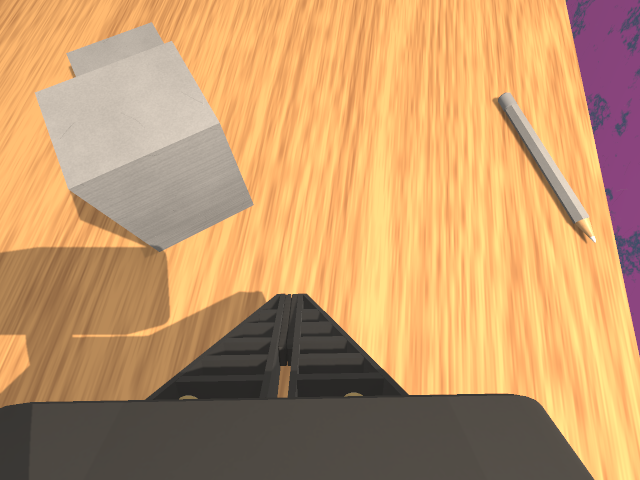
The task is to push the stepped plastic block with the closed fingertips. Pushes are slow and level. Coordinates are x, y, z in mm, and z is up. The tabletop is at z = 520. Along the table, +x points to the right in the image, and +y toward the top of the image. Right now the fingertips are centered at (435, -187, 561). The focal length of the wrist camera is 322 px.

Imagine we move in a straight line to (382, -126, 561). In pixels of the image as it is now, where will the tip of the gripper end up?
(180, 166)

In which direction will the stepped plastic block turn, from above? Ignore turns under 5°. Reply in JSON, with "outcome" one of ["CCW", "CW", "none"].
{"outcome": "none"}

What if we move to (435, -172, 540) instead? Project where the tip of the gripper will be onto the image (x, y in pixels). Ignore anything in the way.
(296, 278)

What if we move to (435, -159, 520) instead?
(299, 264)

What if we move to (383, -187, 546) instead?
(174, 308)

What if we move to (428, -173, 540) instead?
(282, 279)

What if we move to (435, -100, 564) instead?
(297, 118)

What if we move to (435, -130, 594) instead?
(290, 125)

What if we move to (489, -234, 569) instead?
(458, 447)
